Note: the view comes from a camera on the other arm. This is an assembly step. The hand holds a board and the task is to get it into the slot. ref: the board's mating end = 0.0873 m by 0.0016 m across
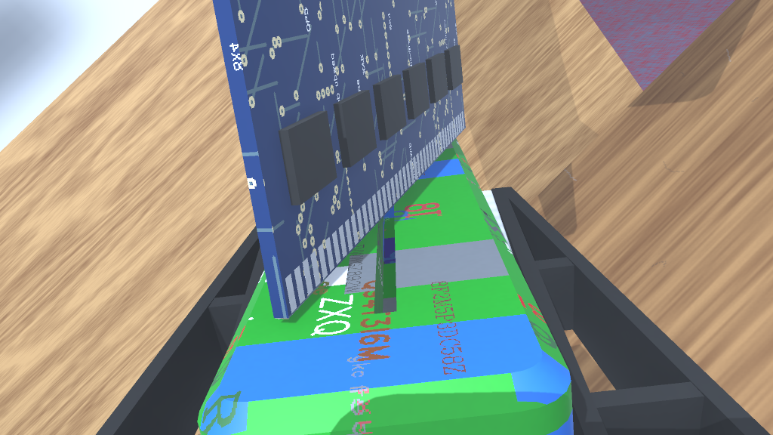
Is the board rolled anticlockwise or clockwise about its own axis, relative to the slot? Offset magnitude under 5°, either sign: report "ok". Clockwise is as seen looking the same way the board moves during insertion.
clockwise
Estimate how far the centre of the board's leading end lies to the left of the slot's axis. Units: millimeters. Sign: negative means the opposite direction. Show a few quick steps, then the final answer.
Leading end at (405, 188), slot at (386, 190)
Gap along the axis ≈ 0.8 mm
Pushed straight in, it lands at (406, 193)
Its miss has a component of 19.3 px to the right
Scale that way ≈ 6.46 px/mm
Offset = 19.3 / 6.46 = 3.0 mm
Answer: -3.0
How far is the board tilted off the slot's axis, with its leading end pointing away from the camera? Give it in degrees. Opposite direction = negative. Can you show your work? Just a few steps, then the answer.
If it were straight, the board would be seen about 75° from end-on
It's seen about 75° from end-on
Its tail end leans 75 - 75 = 0°
Answer: 0
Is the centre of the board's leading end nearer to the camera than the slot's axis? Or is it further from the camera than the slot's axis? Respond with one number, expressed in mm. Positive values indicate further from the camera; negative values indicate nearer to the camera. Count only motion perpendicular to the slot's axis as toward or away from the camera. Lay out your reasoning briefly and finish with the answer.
Leading end at (405, 188), slot at (386, 190)
Gap along the axis ≈ 0.8 mm
Pushed straight in, it lands at (406, 193)
Its miss has a component of 5.3 px nearer to the camera
Scale that way ≈ 1.73 px/mm
Offset = 5.3 / 1.73 = 3.1 mm
Answer: -3.1
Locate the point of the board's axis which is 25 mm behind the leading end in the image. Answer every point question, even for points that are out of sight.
(385, 19)
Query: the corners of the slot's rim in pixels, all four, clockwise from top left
(381, 139), (392, 137), (396, 304), (374, 307)
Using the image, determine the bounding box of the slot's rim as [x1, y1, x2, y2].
[374, 137, 396, 307]
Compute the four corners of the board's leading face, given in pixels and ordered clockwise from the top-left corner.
(456, 131), (463, 130), (298, 310), (283, 309)
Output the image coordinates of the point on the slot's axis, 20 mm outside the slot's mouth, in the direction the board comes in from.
(369, 61)
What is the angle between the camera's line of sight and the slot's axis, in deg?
75°
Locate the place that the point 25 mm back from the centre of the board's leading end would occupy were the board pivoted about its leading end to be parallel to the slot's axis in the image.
(385, 19)
